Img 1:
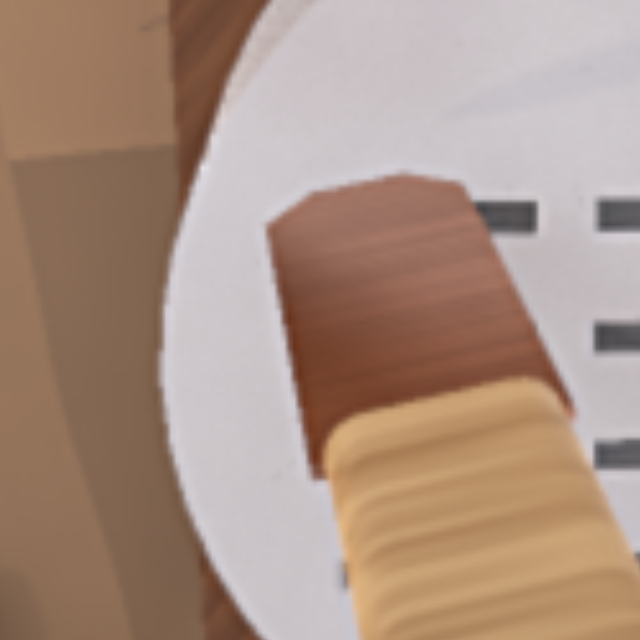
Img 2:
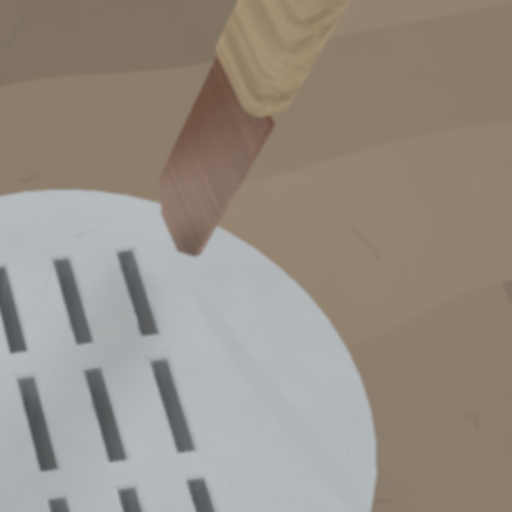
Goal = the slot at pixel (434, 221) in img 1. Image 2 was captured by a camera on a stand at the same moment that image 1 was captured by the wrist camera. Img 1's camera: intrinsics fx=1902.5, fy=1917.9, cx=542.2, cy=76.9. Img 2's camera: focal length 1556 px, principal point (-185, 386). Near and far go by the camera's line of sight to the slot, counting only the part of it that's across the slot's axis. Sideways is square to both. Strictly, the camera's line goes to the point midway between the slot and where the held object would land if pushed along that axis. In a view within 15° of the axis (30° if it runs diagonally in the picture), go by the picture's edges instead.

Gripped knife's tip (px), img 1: (357, 185)
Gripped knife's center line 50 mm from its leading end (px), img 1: (421, 375)
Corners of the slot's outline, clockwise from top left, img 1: (330, 206), (538, 202), (538, 235), (331, 239)
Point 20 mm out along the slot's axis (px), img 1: (435, 289)
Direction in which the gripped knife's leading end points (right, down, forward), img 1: [-0.20, -0.27, 0.94]
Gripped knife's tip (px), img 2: (170, 232)
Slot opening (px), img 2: (137, 290)
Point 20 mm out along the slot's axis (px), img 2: (153, 240)
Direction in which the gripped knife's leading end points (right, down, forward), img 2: [-0.04, 0.38, 0.92]
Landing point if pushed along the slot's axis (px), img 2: (162, 257)
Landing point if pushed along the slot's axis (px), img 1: (361, 155)

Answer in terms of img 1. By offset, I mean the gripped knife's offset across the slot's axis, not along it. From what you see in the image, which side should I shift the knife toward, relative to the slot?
The right

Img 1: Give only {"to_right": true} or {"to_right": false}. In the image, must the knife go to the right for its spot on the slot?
{"to_right": true}

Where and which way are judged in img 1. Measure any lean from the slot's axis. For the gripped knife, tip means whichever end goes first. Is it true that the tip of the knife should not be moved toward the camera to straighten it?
No

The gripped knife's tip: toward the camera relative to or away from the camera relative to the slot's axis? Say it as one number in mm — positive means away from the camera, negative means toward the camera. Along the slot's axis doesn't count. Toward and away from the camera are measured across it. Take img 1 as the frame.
-7.7

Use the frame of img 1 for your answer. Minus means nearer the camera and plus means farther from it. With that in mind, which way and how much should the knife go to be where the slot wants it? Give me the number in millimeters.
+7.7 mm

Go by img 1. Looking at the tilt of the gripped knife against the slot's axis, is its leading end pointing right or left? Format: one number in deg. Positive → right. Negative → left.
-8

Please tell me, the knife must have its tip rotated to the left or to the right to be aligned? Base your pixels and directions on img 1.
To the right.

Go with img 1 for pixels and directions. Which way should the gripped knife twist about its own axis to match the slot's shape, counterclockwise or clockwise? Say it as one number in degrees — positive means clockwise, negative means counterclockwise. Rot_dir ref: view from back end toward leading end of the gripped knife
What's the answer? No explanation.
9

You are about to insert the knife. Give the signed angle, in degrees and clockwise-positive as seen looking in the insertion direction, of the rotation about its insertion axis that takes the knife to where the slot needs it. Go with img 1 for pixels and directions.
+9°

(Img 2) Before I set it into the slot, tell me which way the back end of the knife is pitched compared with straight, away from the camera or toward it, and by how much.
Toward the camera by 7°

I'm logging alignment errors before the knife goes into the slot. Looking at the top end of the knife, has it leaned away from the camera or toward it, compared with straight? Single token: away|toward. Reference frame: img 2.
toward
